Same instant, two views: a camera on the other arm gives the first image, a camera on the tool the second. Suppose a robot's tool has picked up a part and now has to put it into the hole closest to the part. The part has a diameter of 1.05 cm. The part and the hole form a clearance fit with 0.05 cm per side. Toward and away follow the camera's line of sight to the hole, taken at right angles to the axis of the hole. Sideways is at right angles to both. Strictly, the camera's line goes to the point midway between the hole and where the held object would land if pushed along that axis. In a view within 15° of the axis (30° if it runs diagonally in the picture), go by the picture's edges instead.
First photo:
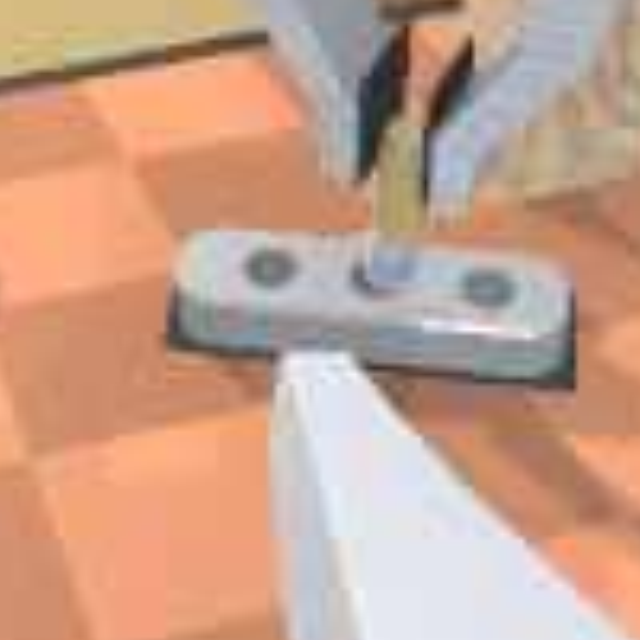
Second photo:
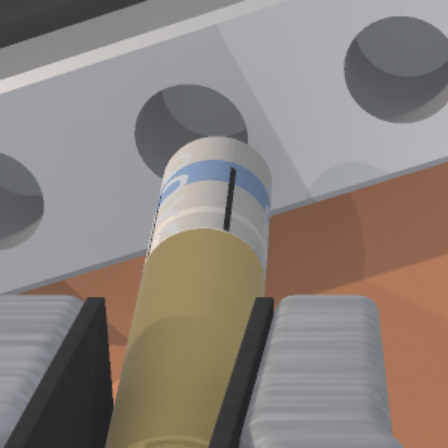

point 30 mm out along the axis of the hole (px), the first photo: x=381, y=177
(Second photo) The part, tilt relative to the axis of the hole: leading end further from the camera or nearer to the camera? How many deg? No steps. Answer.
nearer, 1.1°
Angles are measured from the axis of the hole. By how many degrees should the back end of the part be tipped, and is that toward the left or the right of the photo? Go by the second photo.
6.9°, toward the left.
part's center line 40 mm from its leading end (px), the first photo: x=411, y=147
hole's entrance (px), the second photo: x=191, y=136
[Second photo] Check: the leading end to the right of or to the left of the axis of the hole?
right
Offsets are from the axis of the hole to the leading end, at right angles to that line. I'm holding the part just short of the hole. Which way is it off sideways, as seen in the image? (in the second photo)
Right.
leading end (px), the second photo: x=218, y=182
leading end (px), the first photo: x=390, y=271
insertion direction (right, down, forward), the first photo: [0.11, 0.73, 0.68]
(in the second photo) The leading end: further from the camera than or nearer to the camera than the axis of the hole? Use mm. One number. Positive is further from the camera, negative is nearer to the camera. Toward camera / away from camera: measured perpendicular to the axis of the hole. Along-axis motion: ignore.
0.5
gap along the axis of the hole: 5.9 mm
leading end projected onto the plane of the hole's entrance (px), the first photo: x=389, y=290
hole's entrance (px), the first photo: x=377, y=277
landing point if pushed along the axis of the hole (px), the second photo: x=228, y=156
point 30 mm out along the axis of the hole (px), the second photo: x=119, y=288
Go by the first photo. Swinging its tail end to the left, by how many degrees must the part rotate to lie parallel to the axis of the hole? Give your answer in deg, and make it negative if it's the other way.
4.0
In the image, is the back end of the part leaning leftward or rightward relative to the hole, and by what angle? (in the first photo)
Rightward, 4.0°
